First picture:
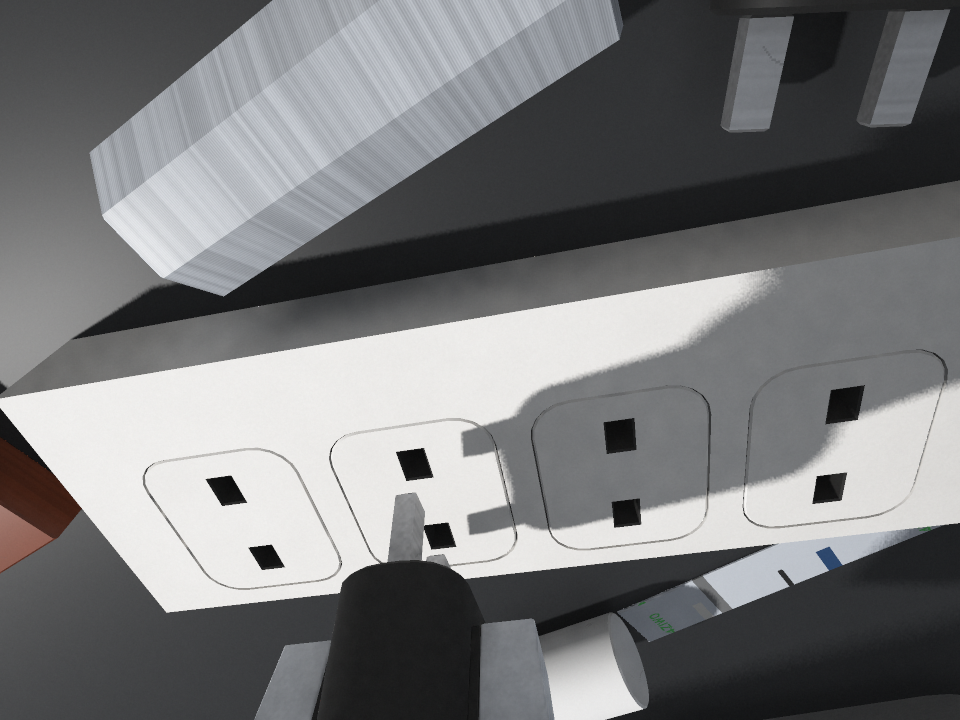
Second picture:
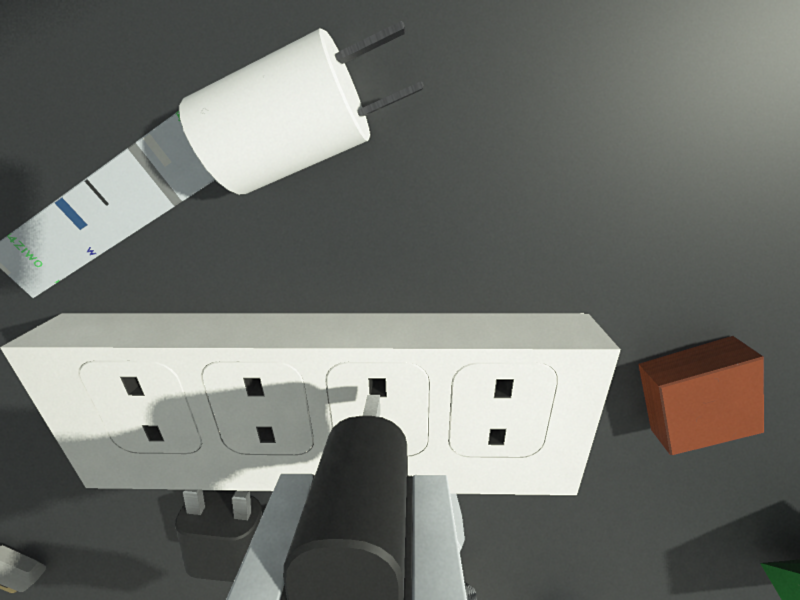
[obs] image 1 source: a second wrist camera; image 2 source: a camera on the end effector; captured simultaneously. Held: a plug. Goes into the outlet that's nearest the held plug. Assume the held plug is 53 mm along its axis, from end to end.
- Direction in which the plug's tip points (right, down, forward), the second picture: [0.03, -0.31, 0.95]
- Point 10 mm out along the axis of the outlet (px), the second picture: (376,435)
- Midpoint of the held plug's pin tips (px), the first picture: (425,533)
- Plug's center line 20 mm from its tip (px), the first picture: (419,633)

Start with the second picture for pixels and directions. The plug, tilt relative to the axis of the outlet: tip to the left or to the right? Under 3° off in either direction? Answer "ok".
ok
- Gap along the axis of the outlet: 9 mm
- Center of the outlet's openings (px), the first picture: (428,502)
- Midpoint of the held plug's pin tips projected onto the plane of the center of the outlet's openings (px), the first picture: (429,502)
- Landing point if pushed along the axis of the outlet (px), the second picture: (377,412)

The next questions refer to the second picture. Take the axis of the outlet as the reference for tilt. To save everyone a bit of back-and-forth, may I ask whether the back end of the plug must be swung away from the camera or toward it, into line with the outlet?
Away

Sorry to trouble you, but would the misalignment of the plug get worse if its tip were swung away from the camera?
Yes
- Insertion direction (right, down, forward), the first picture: [0.02, -0.53, 0.85]
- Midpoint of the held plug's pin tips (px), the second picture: (375,431)
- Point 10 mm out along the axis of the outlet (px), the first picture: (423,539)
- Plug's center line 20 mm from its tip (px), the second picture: (367,480)
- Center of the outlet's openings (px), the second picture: (379,412)
